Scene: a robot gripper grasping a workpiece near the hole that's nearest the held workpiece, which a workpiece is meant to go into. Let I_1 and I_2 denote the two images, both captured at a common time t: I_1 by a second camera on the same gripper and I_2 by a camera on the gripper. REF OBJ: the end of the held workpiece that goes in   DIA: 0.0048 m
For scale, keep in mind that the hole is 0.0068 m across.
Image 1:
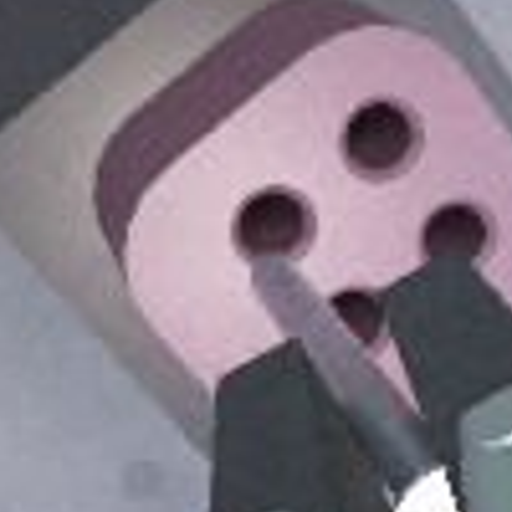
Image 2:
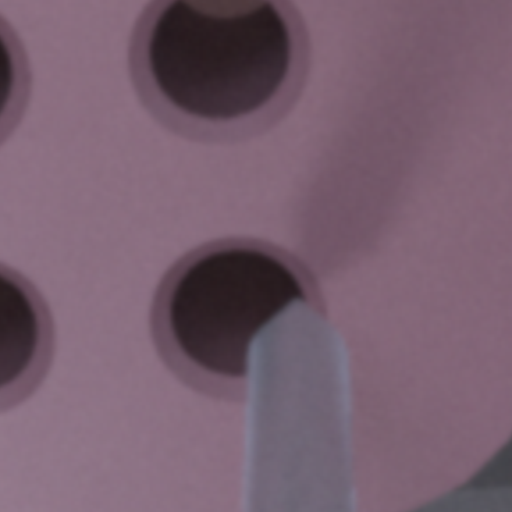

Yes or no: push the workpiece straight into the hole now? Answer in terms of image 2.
No. Tilt the workpiece's tail end 2° towards the camera, pivoting on its tip. Shift the workpiece 2.9 mm left and 1.2 mm away from the camera. Then slide it straight in.
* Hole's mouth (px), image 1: [274, 228]
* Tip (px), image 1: [258, 258]
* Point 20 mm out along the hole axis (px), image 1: [329, 294]
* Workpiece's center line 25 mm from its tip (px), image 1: [321, 340]
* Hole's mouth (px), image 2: [237, 320]
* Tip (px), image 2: [297, 305]
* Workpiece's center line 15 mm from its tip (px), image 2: [298, 426]
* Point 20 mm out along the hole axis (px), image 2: [231, 469]
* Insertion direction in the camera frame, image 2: [0.16, -0.38, 0.91]
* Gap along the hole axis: 1.1 mm
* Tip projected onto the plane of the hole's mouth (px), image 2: [297, 298]
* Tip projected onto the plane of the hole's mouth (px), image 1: [256, 254]
